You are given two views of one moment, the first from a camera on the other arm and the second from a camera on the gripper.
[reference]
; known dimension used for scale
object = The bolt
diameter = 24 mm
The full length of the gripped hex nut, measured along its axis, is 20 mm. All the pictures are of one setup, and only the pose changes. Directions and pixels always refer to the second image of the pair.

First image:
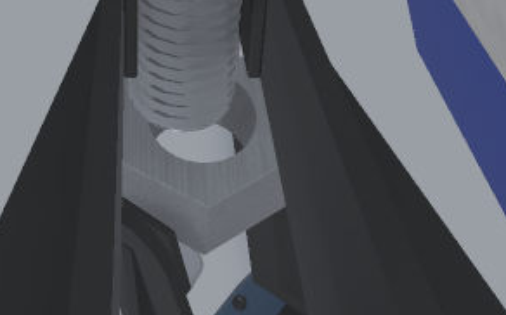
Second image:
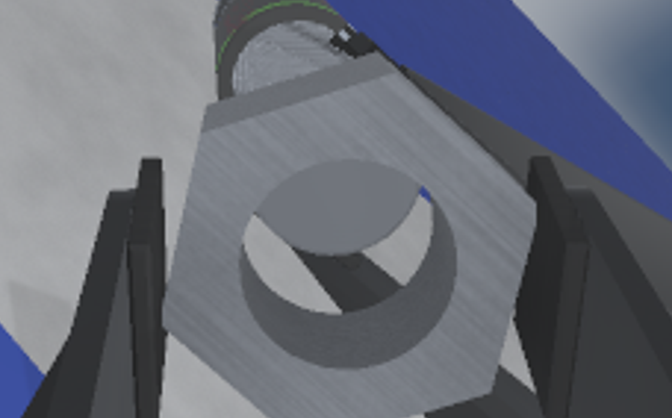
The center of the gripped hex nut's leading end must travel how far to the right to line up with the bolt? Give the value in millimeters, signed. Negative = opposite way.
0
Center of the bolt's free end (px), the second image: (335, 170)
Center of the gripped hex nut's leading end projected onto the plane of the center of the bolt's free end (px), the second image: (334, 215)

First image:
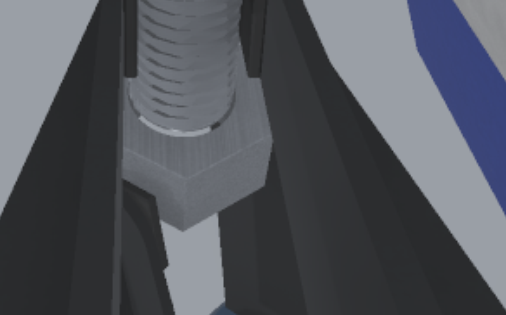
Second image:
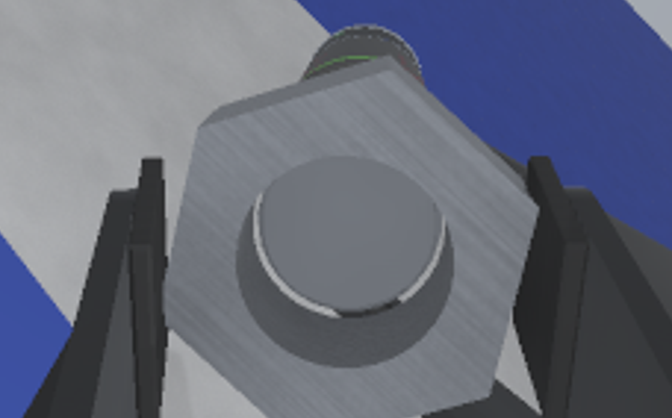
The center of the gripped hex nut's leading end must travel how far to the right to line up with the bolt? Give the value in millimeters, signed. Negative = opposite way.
0
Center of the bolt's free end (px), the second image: (348, 224)
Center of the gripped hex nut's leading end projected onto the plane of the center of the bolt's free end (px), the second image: (348, 224)

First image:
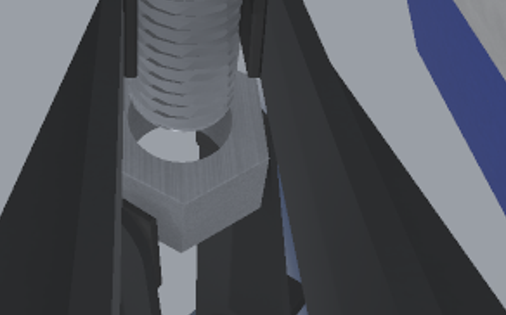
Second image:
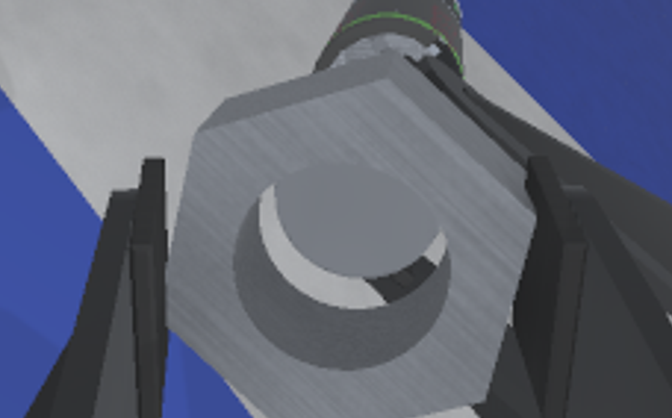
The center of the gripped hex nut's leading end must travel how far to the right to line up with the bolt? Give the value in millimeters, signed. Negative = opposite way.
0
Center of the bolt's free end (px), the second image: (359, 198)
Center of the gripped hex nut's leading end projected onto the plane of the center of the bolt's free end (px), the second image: (359, 198)

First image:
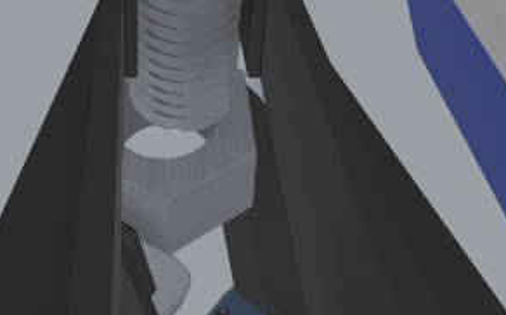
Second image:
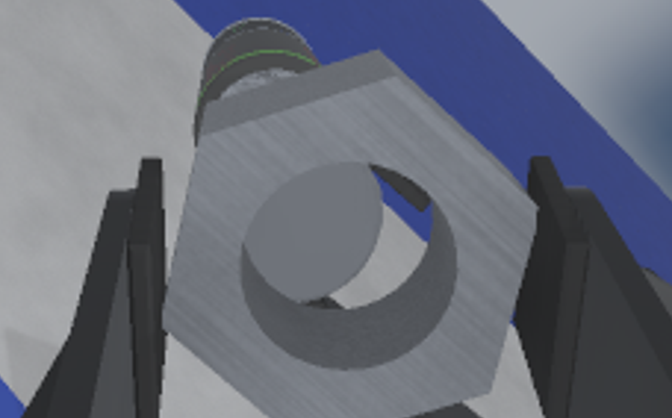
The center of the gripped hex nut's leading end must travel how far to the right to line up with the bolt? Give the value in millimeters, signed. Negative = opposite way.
-5
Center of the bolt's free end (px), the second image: (292, 217)
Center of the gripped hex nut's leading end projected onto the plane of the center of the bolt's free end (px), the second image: (334, 214)

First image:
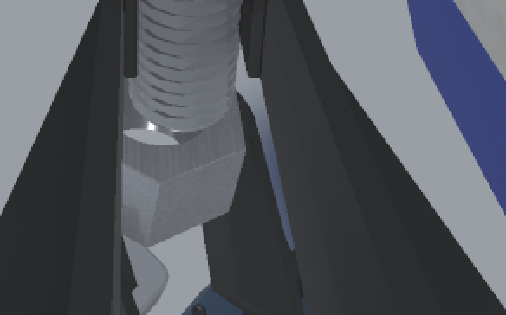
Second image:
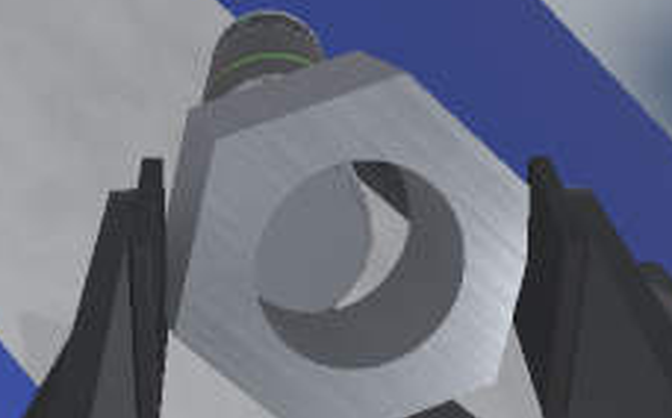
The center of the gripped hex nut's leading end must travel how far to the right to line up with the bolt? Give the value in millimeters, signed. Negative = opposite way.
-4
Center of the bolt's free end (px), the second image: (282, 239)
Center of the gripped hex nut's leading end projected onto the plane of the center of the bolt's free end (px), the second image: (316, 213)
